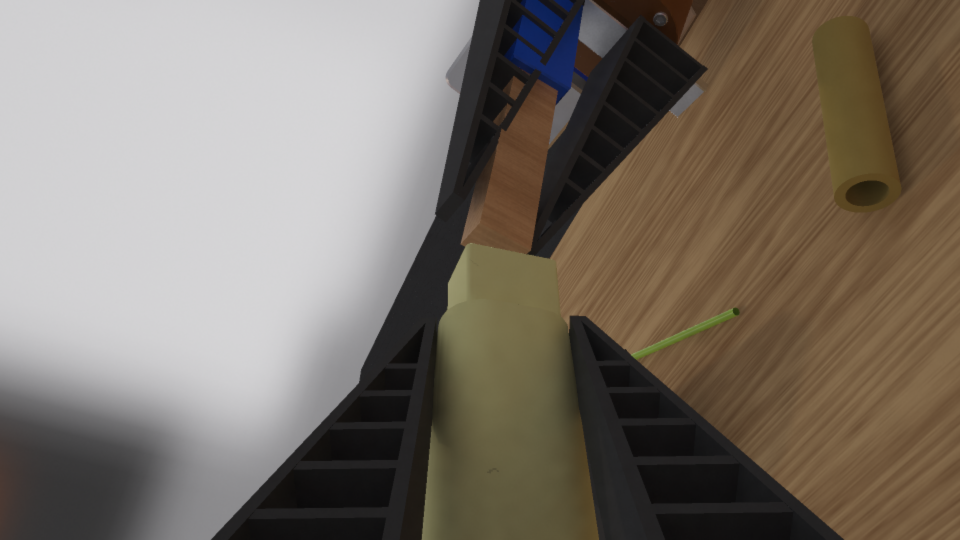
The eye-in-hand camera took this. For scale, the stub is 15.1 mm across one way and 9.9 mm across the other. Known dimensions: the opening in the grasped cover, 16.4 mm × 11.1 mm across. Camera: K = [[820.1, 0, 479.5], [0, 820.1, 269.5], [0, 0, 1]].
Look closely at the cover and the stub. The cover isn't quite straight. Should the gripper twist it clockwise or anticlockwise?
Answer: clockwise
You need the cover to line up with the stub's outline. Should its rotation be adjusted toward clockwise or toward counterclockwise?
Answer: It should be adjusted toward clockwise.
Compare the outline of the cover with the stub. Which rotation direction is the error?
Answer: Counterclockwise
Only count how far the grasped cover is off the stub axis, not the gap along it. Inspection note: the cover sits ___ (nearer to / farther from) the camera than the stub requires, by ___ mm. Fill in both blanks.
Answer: Nearer to, 5 mm
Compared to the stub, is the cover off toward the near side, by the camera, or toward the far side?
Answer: Toward the near side, 5 mm.
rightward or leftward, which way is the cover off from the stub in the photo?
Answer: rightward
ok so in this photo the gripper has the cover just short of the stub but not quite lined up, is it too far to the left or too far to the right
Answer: too far to the right
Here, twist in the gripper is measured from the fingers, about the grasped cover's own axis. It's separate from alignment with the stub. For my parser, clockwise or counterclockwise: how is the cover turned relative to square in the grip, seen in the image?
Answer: clockwise
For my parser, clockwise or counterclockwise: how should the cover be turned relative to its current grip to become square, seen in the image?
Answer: counterclockwise
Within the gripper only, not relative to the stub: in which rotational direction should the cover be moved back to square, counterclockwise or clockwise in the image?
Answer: Counterclockwise
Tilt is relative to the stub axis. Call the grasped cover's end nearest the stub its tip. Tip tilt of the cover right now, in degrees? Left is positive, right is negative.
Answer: +10°
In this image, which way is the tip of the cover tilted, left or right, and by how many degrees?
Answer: Left, 10 degrees
